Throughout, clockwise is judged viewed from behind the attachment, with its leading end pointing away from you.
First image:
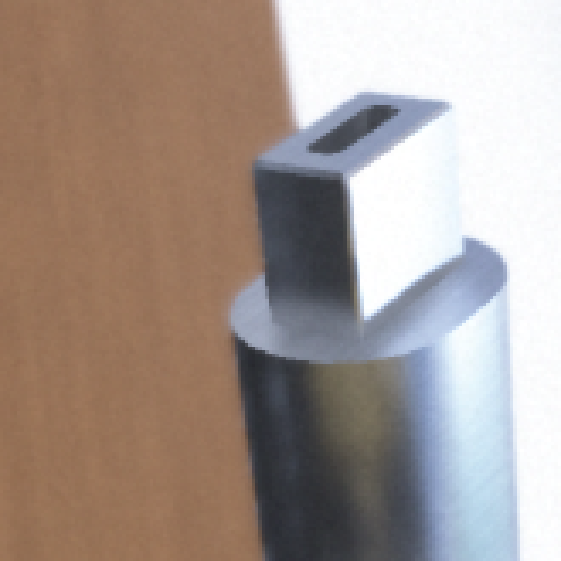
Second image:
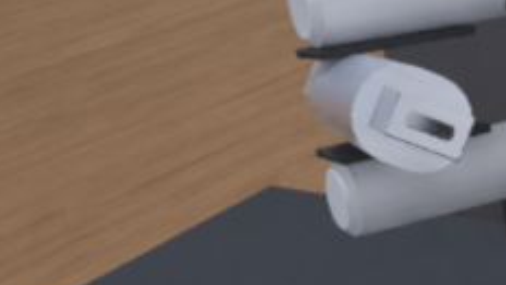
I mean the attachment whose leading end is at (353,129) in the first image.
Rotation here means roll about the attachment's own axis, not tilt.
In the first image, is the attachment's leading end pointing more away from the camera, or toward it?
Toward
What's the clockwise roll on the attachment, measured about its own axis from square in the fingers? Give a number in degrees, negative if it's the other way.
-31
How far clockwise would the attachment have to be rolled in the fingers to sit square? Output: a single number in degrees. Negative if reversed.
31
